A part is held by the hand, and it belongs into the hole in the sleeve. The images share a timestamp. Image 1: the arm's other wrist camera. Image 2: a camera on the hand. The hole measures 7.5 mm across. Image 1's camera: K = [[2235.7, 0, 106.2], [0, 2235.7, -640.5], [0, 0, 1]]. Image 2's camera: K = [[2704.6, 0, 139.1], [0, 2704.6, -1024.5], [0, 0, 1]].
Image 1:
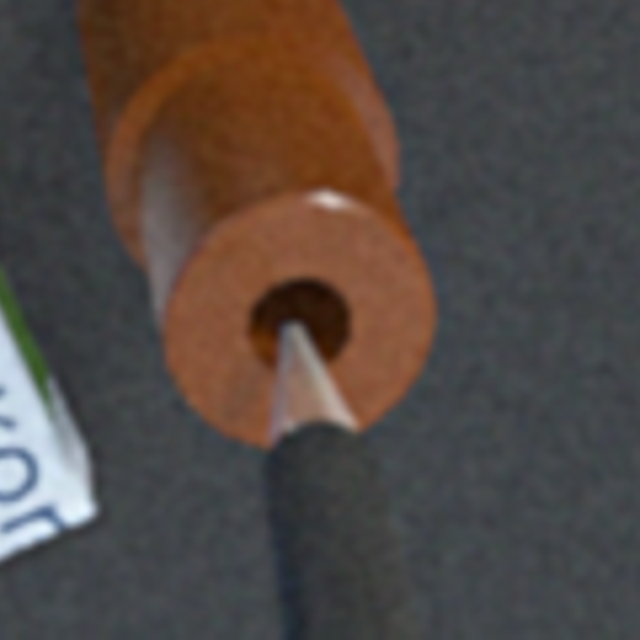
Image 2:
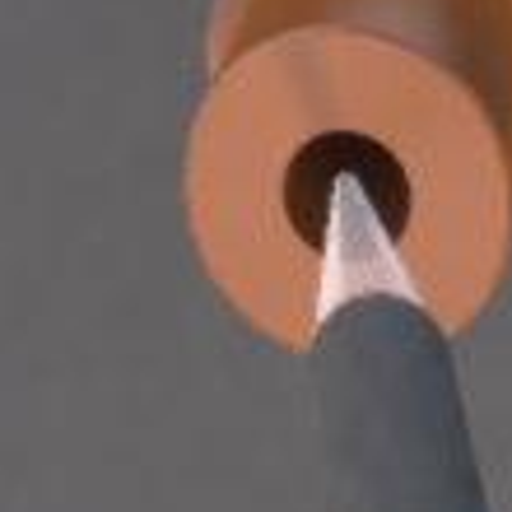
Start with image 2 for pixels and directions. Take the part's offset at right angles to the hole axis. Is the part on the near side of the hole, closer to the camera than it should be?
Yes
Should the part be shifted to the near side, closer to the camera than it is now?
No
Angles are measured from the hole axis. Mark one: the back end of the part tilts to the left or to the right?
right
